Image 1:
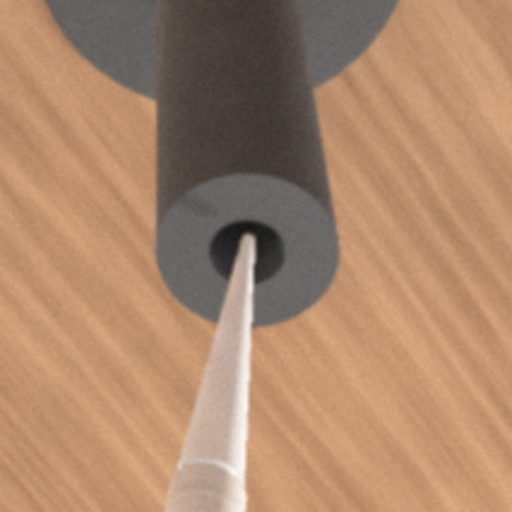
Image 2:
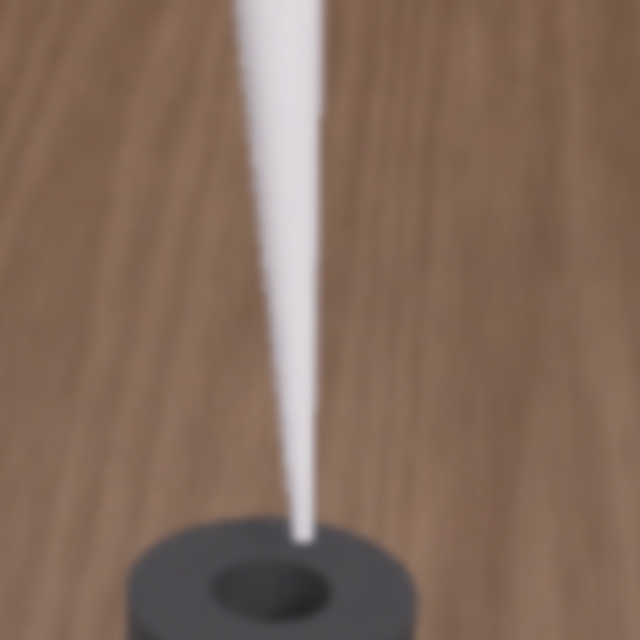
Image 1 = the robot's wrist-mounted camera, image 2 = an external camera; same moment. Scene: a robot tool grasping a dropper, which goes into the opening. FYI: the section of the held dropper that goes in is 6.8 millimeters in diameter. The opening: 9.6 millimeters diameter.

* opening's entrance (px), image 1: [247, 252]
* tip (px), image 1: [248, 239]
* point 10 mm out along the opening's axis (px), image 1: [250, 299]
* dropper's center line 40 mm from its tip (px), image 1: [215, 442]
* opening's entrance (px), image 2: [271, 590]
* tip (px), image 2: [302, 536]
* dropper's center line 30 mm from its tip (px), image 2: [285, 172]
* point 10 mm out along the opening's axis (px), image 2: [275, 477]
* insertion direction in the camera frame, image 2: [0.00, 0.90, 0.44]
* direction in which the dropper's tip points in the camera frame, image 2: [0.07, 0.94, 0.33]
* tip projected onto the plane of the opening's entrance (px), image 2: [300, 570]
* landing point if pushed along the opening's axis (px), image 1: [247, 226]

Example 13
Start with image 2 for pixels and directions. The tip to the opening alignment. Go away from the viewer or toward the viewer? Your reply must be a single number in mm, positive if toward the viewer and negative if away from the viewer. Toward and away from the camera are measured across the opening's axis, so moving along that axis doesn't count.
3.2

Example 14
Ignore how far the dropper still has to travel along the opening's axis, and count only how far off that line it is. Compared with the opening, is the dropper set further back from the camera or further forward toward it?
Further back

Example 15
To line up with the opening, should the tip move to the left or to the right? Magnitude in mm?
left, 2.2 mm

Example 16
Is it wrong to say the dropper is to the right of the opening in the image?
No

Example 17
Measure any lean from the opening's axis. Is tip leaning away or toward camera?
toward

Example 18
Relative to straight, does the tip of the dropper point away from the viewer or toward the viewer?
toward

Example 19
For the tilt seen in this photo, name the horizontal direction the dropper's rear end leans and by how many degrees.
Left, 5°

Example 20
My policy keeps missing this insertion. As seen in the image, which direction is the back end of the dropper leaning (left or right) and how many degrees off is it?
Left, 5 degrees
